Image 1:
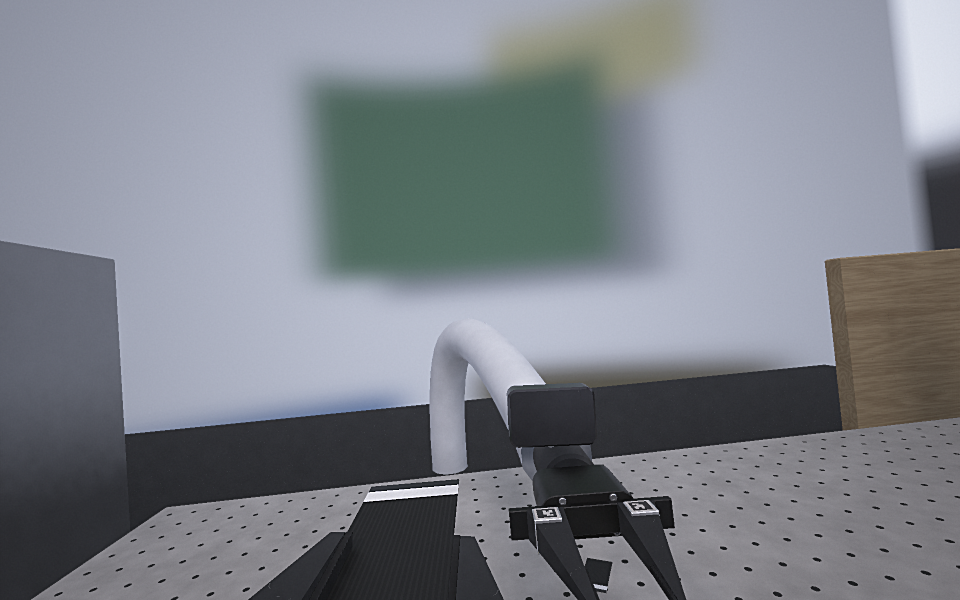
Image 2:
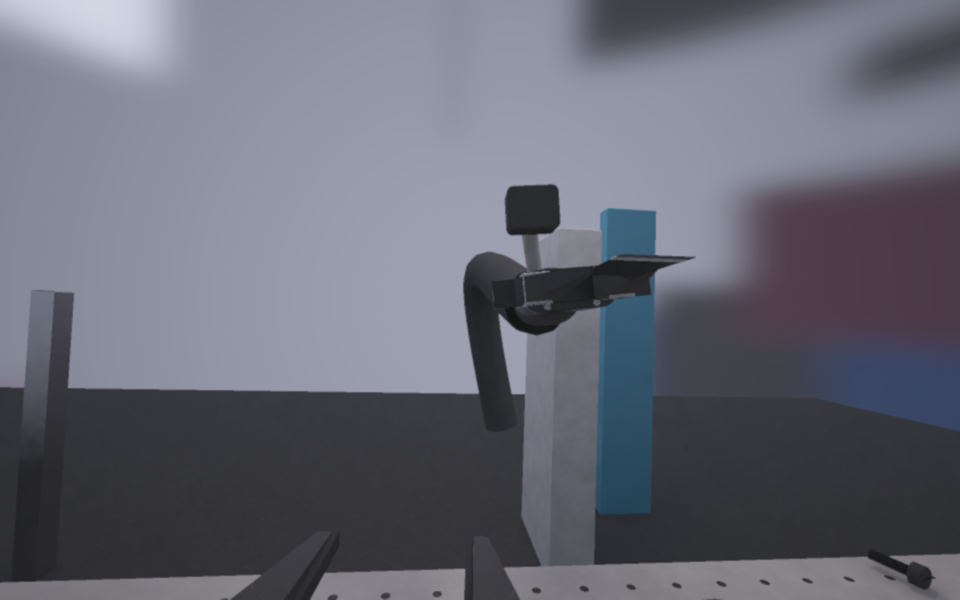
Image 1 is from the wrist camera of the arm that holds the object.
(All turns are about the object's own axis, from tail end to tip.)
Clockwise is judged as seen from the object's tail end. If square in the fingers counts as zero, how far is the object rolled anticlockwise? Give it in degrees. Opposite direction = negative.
7

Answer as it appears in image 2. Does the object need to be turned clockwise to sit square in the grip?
no

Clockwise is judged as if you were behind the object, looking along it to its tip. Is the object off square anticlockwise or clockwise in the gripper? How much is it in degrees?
anticlockwise, 7°

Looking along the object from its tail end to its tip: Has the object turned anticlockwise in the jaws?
yes
